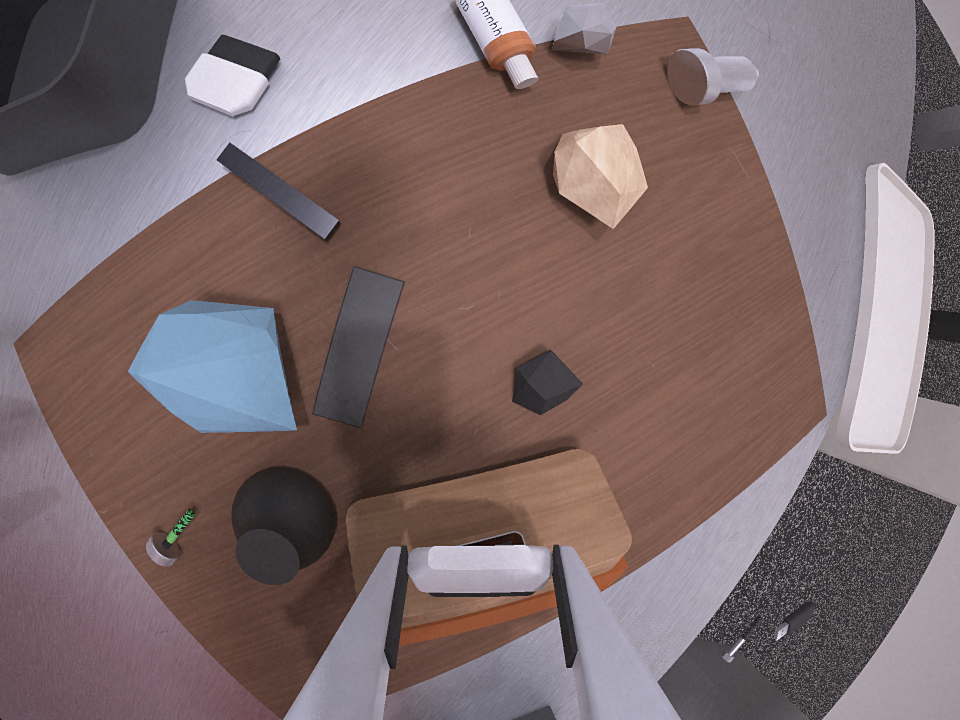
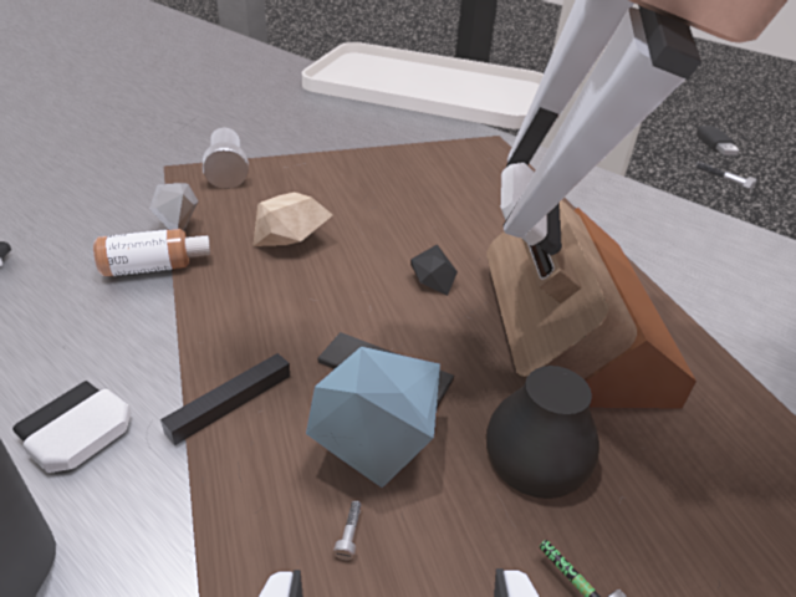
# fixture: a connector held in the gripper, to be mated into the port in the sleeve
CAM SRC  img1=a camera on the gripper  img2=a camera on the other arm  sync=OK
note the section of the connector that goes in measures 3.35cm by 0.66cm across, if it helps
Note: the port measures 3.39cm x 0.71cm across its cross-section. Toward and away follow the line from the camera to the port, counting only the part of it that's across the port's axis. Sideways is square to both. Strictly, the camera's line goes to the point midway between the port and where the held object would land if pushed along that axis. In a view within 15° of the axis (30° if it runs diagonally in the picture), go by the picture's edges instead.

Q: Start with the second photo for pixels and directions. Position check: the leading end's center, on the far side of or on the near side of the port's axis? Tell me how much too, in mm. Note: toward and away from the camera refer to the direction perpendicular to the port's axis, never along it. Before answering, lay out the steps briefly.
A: The second photo: leading end at (554, 227), port at (539, 253)
The first photo: leading end at (481, 587), port at (474, 552)
Let g be the gap along the axis, d the offset away from the second photo's camera, and s the offset downward in the second photo
s ≈ -13.0 mm
In the second photo it looks 2.5 mm out along the axis: 0.83 g + 0.56 d + 0.02 s = 2.5
In the first photo it looks 1.5 mm across the axis (right is positive): 0.89 d - 0.45 s = 1.5
Solving: g = 6.6 mm, d = -4.9 mm
So: Near side, 4.9 mm
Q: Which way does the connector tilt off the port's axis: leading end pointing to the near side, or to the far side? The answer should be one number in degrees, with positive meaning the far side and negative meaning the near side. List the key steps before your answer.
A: If it were straight, the connector would be seen about 57° from end-on
It's seen about 56° from end-on
Its tail end leans 57 - 56 = 1° to the near side, so its leading end points to the far side
So: 1
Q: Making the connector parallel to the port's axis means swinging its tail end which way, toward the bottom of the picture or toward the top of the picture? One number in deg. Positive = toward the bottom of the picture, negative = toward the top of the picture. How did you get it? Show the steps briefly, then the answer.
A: Leading end at (554, 227)
30 mm back along its center line: (509, 188)
If it were straight, that would be at (509, 187)
The difference has a component of 0.2 px toward the bottom of the picture
At about 2.45 px/mm, that's 0.2 / 2.45 = 0.1 mm
Its tail end leans asin(0.1 / 30) = 0° that way
So: 0
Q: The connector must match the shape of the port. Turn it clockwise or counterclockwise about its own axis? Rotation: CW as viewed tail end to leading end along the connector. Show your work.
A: Across its leading end, its midline runs from (548, 230) to (561, 223)
Matched to the port, that would run from (549, 232) to (560, 222)
So it's rolled about 15° clockwise
So: Counterclockwise
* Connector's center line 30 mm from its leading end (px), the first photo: (479, 559)
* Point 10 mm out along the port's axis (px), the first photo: (473, 543)
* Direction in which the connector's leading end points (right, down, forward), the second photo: [0.75, 0.49, 0.44]
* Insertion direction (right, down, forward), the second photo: [0.75, 0.50, 0.44]
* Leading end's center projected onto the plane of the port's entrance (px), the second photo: (564, 235)
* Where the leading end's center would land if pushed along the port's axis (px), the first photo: (481, 591)
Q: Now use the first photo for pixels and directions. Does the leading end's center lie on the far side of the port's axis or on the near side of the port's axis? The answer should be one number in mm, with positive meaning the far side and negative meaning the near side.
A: -13.8
